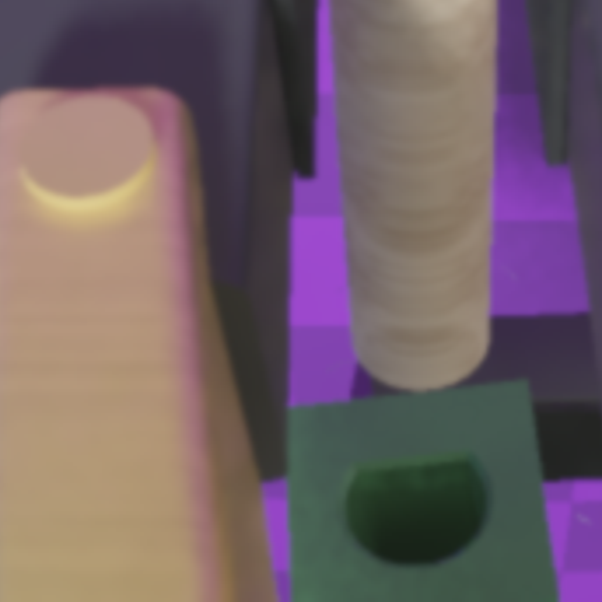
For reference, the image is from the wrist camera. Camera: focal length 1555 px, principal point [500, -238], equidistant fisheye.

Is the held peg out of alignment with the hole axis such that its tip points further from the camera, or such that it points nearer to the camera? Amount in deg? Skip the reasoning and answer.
Nearer, 3°
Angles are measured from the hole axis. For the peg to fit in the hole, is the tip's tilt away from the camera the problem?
No
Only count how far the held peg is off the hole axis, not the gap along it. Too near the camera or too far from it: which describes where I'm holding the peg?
Too far from it.
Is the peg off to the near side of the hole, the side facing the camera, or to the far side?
far
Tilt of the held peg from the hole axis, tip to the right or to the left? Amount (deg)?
Left, 6°
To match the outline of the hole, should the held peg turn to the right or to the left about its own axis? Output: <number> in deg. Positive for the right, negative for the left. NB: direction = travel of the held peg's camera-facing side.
2
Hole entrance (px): [414, 500]
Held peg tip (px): [419, 337]
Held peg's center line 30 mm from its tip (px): [413, 46]
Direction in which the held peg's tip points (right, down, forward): [-0.02, 0.85, 0.53]
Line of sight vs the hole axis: 28°
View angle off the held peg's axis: 37°
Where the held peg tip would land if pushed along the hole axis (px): [442, 446]
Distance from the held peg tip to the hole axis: 5.6 mm
